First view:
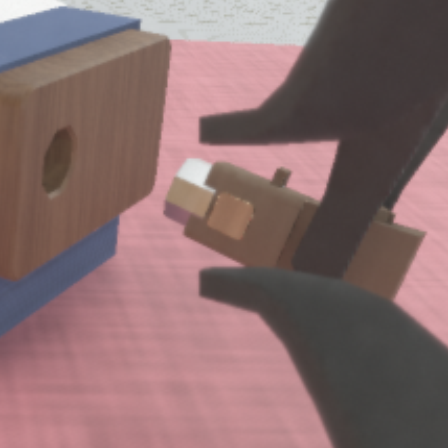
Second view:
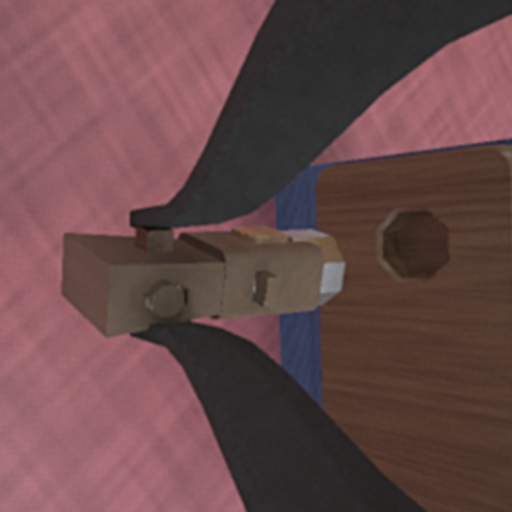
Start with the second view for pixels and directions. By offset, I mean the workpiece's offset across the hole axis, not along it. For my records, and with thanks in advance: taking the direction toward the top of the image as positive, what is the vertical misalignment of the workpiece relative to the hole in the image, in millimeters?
-3 mm

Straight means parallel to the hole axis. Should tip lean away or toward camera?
away

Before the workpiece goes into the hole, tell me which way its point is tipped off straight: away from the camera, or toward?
Toward
